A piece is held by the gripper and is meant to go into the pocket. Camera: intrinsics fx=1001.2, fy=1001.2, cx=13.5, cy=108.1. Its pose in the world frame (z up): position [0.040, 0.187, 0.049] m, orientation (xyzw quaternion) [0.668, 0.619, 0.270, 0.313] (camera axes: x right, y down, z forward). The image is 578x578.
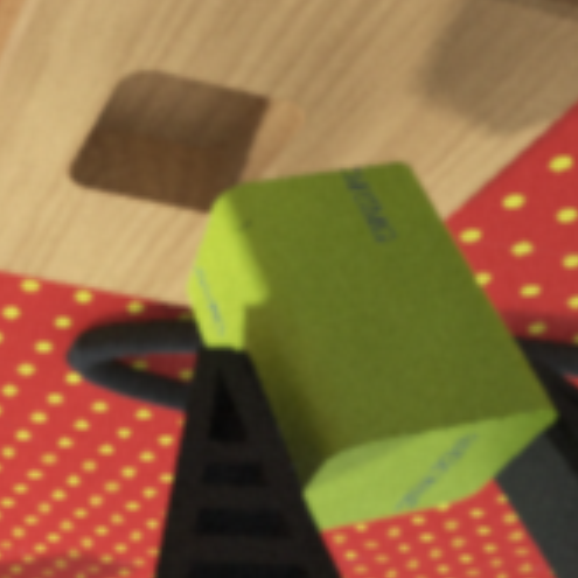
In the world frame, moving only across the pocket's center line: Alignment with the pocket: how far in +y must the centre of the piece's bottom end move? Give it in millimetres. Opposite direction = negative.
-12.6
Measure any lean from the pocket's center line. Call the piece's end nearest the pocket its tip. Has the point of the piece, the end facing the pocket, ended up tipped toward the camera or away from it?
Toward the camera
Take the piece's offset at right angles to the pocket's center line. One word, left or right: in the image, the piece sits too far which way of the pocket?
right
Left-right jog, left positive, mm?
12.3 mm
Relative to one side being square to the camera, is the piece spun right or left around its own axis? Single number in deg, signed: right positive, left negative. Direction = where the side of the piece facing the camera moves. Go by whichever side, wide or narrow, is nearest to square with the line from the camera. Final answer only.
28
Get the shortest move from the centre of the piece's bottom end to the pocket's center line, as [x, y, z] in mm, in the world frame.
[-1.1, -12.6, 0.0]
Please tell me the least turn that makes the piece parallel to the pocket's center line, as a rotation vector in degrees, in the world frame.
[13, -1, 0]
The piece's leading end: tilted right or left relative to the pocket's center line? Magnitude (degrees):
13° left
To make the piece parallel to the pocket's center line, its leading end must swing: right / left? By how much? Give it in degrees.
13° right
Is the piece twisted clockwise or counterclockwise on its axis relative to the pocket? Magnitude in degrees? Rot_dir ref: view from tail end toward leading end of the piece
14° counterclockwise
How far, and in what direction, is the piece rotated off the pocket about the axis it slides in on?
14 degrees counterclockwise
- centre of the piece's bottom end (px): (294, 232)
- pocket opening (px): (181, 147)
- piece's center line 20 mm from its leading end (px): (364, 383)
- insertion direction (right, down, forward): [0.03, -0.75, 0.66]
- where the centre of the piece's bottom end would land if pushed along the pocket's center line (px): (278, 149)
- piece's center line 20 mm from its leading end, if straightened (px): (323, 386)
